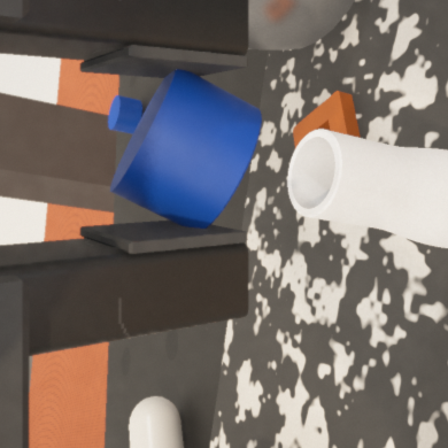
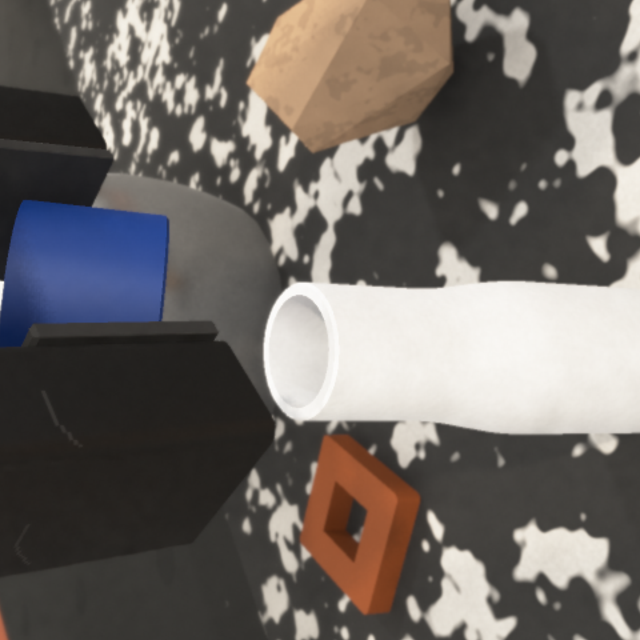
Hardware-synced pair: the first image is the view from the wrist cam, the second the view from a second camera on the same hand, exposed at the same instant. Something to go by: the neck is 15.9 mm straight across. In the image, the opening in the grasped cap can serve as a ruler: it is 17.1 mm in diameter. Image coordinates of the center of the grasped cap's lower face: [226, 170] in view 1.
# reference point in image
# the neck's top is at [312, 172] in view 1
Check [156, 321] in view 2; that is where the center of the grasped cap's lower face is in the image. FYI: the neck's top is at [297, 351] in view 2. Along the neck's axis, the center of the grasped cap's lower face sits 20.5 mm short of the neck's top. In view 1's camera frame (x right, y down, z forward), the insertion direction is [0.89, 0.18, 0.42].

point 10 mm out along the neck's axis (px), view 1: [264, 163]
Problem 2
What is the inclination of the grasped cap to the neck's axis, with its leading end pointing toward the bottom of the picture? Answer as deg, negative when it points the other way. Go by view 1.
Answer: 16
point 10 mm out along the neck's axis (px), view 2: [218, 348]
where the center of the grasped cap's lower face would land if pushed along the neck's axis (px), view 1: [333, 190]
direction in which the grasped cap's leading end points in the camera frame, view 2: [0.99, 0.11, 0.00]
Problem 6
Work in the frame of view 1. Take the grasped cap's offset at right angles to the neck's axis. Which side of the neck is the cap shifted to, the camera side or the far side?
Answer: The camera side, 7.1 mm.
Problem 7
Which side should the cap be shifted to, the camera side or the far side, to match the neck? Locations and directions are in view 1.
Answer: The far side, 7.1 mm.
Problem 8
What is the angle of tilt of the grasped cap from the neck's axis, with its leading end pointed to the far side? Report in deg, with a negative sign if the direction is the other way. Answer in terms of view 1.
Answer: -13
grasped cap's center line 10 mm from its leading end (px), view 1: [168, 140]
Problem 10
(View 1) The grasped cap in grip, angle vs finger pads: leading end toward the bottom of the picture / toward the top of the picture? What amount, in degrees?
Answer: 27 degrees down
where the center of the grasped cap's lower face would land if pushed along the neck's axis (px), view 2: [331, 328]
